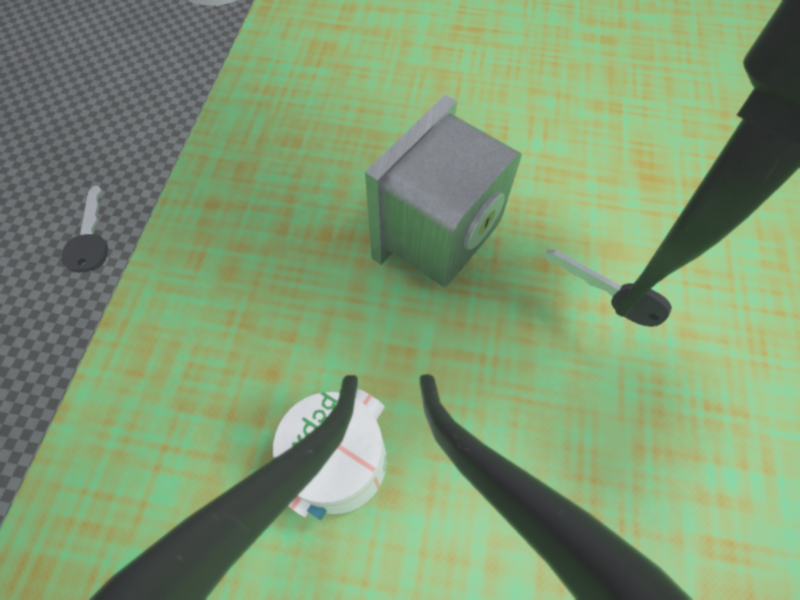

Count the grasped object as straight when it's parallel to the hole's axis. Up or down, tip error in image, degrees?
Down 2°

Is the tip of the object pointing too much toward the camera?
Yes

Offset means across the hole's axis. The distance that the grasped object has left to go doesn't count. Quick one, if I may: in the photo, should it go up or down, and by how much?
Down, 2.2 mm

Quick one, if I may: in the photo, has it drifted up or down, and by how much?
Up, 2.2 mm

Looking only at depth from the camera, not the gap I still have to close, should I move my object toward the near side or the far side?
Toward the far side.

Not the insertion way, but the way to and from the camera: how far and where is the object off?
7.7 mm too close to the camera

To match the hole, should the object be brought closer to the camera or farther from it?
Farther
